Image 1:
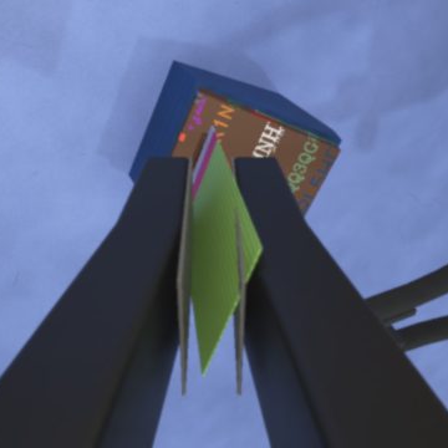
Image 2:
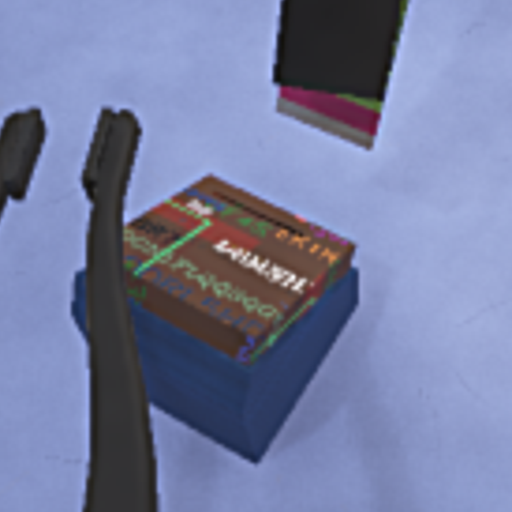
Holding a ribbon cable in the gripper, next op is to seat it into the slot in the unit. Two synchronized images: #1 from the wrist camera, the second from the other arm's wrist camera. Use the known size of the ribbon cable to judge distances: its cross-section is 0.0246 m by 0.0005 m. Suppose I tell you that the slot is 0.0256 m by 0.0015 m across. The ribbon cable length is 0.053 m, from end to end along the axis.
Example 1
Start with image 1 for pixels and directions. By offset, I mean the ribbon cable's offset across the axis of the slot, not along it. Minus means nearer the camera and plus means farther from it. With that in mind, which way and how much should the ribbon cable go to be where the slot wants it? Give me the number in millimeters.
+10.8 mm
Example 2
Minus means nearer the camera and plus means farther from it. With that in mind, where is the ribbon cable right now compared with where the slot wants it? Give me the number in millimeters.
-10.8 mm
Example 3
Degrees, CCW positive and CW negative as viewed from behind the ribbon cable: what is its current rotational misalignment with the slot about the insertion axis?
3°
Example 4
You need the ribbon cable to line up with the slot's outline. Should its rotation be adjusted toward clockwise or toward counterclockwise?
It should be adjusted toward clockwise.
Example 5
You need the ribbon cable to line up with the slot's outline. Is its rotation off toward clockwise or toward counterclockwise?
It's off toward counterclockwise.
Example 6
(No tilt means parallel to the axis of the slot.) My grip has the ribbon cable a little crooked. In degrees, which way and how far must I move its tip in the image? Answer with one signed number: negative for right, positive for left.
-8°
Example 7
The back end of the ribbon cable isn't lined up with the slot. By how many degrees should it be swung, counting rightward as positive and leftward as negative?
-8°
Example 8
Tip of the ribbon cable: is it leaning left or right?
Left.
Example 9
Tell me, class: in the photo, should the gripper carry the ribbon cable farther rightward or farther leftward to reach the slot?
It should carry it farther leftward.
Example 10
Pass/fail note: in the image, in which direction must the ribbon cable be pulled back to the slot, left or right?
Left
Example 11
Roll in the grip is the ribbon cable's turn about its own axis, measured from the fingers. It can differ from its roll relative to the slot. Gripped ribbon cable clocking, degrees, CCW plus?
-20°
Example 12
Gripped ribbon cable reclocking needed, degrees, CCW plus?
+20°
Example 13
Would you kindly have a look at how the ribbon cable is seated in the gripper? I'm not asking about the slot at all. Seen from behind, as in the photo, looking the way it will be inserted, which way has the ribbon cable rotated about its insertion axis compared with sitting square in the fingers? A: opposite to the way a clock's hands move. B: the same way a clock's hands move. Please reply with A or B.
B
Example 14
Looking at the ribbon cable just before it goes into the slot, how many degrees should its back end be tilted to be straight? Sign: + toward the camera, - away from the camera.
+2°
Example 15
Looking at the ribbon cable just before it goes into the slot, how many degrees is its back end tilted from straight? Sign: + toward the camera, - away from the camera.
-2°
